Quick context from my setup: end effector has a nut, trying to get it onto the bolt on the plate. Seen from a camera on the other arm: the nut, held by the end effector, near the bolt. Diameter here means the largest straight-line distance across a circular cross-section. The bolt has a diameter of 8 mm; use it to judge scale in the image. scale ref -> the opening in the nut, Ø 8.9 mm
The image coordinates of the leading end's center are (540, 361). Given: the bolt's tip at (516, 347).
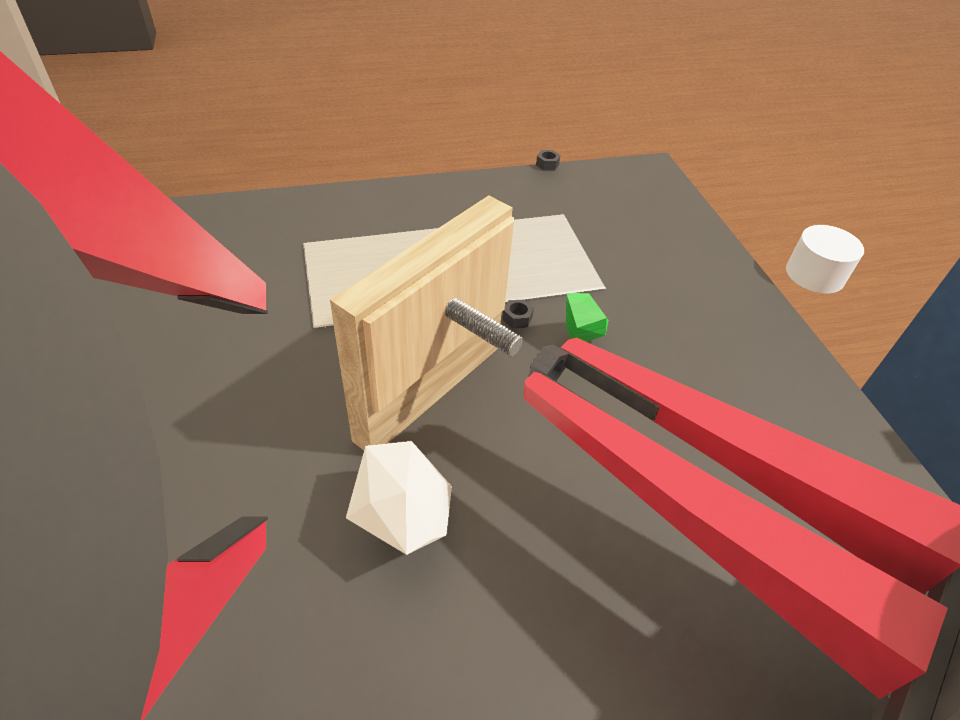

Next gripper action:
It's lined up and straight, so guide it straight on.
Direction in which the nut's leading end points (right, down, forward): [-0.77, -0.50, 0.40]
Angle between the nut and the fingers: 0°
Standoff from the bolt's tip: 0.0102 m
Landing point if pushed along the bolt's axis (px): (516, 346)
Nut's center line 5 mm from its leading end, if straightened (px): (552, 368)
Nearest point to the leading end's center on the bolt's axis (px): (540, 361)
